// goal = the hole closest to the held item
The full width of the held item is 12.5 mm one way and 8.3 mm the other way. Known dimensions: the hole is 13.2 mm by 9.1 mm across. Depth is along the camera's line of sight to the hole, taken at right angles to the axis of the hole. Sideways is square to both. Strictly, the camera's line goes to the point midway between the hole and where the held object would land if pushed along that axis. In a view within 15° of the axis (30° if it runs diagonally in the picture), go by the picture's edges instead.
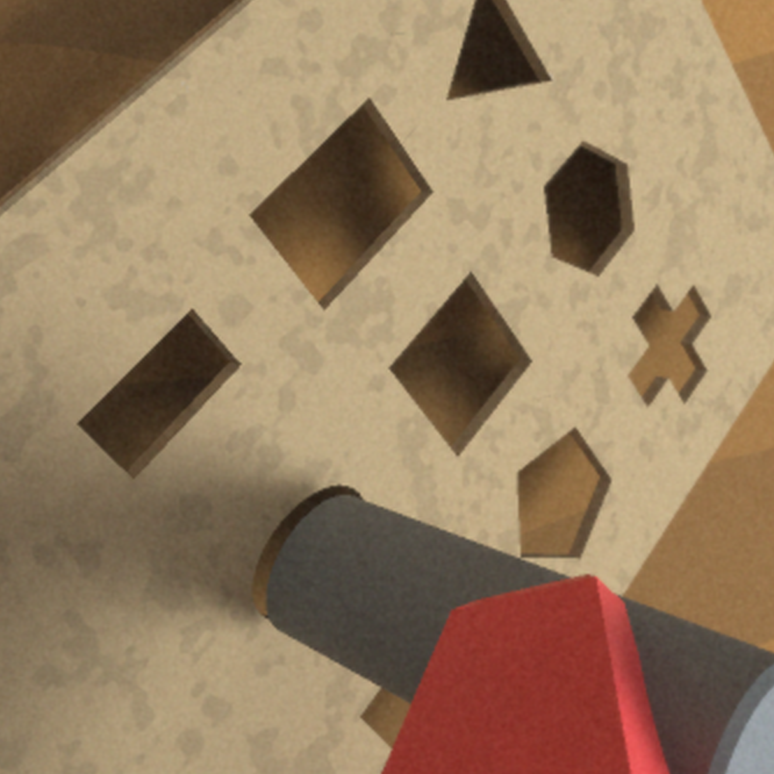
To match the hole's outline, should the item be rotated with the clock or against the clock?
with
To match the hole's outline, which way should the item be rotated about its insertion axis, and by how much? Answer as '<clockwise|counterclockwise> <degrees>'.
clockwise 10
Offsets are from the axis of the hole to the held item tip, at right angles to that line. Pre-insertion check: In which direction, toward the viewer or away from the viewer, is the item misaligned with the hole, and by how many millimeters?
Toward the viewer, 1 mm
